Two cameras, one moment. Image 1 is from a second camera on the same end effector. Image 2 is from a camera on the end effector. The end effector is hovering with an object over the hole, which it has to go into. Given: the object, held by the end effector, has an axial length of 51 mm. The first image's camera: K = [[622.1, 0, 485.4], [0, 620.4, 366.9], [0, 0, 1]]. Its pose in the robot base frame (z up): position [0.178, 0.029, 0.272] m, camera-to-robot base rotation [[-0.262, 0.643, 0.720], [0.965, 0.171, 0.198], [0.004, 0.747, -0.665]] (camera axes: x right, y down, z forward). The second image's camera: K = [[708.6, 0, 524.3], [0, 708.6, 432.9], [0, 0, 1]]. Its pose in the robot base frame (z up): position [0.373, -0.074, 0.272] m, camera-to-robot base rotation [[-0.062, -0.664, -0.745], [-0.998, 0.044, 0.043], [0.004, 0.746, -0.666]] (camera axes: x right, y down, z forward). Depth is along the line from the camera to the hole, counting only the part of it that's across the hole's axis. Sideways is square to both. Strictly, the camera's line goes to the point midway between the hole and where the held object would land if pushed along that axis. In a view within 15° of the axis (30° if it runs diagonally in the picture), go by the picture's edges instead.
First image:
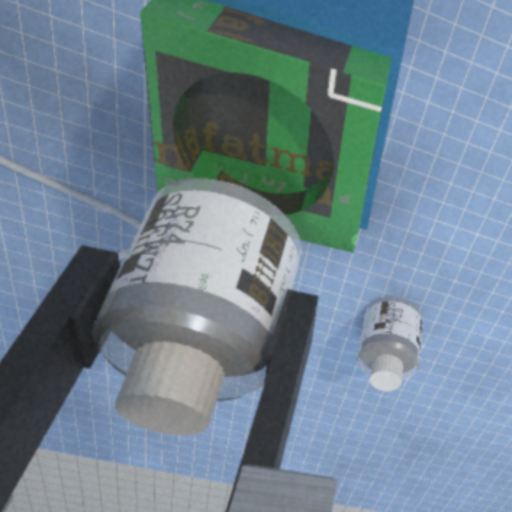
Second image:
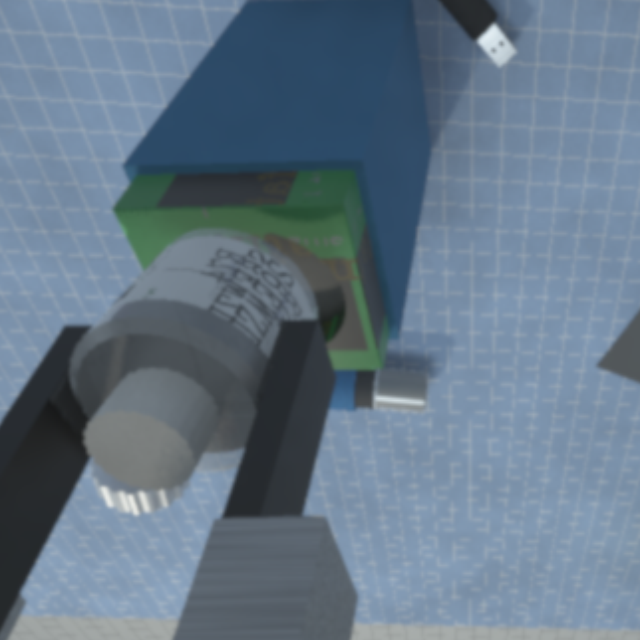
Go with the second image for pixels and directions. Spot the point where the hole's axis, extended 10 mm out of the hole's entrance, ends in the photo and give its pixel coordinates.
[258, 323]
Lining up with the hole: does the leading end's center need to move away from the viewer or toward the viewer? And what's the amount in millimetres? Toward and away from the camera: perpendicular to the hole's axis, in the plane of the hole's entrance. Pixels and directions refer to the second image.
Away, 11.0 mm
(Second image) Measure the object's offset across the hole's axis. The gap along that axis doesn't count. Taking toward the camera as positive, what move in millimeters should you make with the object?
-11.0 mm
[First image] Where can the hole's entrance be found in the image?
[255, 150]
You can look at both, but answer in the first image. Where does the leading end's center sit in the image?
[230, 229]
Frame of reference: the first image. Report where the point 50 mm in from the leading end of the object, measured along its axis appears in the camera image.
[164, 409]
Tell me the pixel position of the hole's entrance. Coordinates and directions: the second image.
[268, 297]
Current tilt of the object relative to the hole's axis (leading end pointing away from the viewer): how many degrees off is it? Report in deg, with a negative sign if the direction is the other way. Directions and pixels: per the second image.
8
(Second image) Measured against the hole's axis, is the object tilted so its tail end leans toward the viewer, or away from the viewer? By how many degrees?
Toward, 8°
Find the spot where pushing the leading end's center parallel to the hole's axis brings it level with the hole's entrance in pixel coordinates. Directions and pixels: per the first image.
[247, 190]
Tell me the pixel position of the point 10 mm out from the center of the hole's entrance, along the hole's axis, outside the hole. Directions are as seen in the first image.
[244, 172]
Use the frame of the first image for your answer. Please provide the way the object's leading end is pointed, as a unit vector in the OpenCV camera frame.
[0.04, -0.84, 0.54]
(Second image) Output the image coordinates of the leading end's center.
[239, 299]
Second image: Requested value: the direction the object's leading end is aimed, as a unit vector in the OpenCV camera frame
[0.00, -0.63, 0.78]
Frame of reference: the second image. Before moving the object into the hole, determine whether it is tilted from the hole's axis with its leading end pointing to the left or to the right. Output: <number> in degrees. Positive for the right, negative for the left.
5
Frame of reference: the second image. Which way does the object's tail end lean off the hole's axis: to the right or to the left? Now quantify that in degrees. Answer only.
Left, 5°
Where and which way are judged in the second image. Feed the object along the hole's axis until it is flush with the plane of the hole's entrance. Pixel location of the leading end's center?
[258, 255]
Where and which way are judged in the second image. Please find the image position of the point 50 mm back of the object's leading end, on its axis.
[143, 446]
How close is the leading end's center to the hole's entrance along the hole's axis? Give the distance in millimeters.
16.8 mm
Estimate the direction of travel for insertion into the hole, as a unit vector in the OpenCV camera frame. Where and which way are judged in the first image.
[0.00, -0.75, 0.66]
